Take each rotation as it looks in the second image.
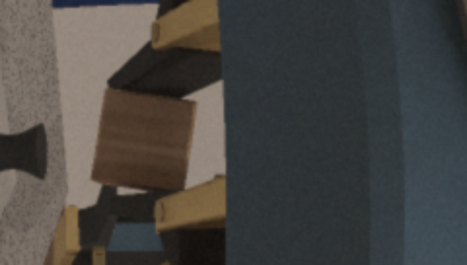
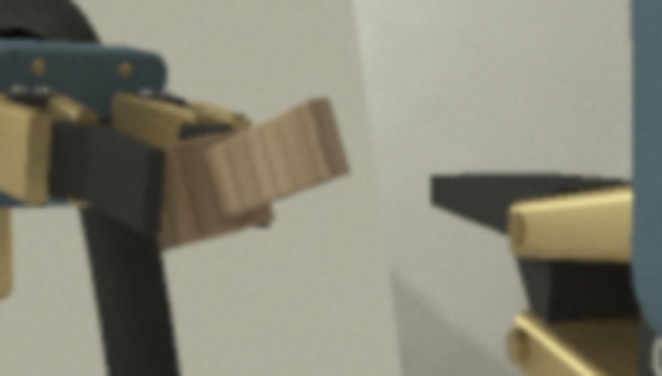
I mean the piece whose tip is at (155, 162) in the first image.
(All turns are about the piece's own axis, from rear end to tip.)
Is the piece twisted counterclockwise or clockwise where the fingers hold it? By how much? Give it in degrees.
counterclockwise, 10°
